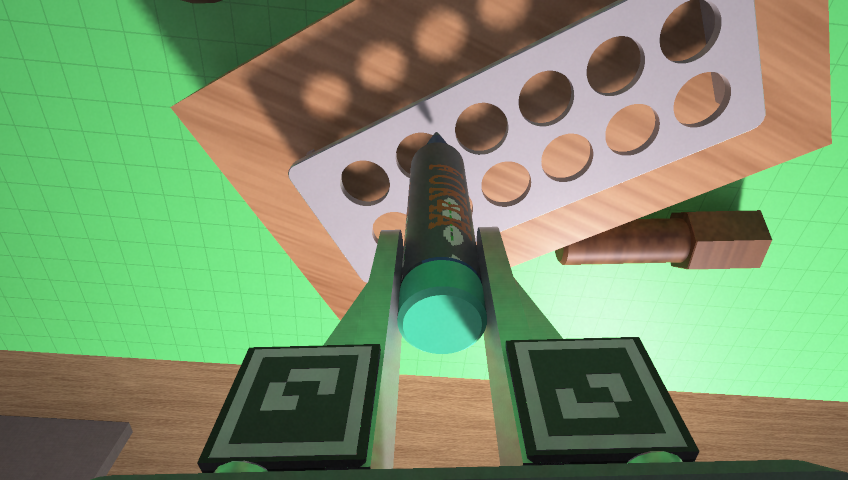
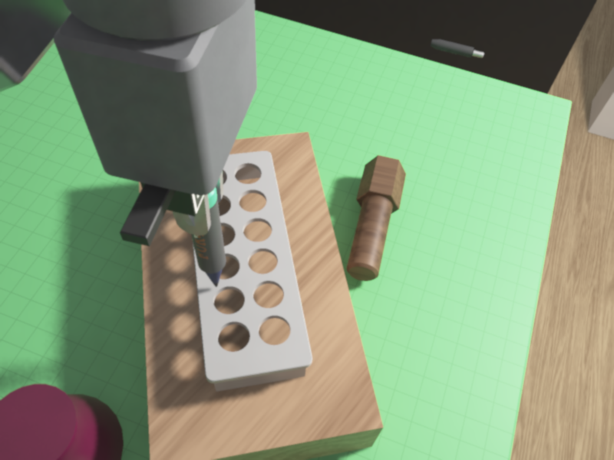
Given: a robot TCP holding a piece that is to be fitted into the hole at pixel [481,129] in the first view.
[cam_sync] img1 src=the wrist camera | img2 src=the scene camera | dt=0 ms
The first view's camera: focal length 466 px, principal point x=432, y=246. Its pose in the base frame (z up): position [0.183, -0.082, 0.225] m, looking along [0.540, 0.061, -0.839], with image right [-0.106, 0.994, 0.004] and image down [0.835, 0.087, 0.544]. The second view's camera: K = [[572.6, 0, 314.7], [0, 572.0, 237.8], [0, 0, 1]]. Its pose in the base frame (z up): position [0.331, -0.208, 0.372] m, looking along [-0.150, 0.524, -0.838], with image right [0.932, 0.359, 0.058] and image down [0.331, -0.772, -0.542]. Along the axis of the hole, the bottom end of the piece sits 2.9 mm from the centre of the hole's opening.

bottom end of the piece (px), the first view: x=436, y=134
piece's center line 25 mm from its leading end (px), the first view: x=437, y=163
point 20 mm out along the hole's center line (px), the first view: x=487, y=151
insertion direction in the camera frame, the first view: [0.00, -0.54, 0.84]
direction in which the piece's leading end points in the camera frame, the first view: [0.00, -0.54, 0.84]
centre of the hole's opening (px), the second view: x=224, y=266
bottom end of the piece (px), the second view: x=216, y=285
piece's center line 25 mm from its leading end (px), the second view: x=212, y=264
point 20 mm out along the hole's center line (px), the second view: x=222, y=248
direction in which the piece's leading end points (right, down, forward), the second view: [-0.06, 0.54, 0.84]
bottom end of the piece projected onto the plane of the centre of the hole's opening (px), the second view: x=216, y=288
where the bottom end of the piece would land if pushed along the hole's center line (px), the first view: x=436, y=131
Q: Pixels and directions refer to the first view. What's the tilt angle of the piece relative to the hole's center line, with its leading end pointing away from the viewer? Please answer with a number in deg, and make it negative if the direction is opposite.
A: 0
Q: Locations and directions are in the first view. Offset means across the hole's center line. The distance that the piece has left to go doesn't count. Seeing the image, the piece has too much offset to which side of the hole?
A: The left
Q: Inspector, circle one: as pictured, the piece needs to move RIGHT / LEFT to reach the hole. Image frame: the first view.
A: Right
